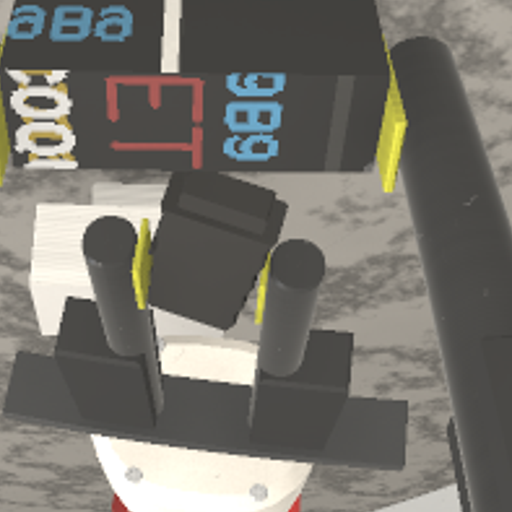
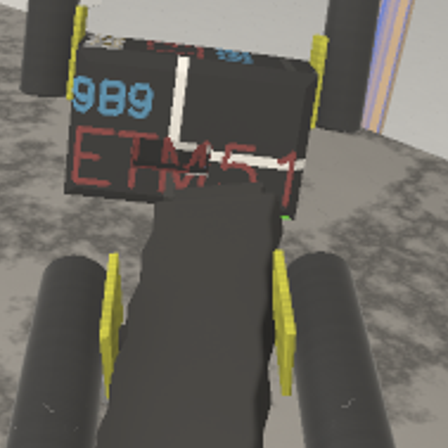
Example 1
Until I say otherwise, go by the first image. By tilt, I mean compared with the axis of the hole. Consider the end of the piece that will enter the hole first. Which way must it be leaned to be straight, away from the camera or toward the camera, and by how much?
Away from the camera, 18°
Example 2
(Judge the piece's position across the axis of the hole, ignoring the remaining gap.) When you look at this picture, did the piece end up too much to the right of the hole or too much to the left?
right
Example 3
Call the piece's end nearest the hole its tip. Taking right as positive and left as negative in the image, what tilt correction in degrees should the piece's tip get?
-6°
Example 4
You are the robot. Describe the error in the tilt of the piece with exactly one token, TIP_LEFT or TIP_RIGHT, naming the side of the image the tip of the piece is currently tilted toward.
TIP_RIGHT
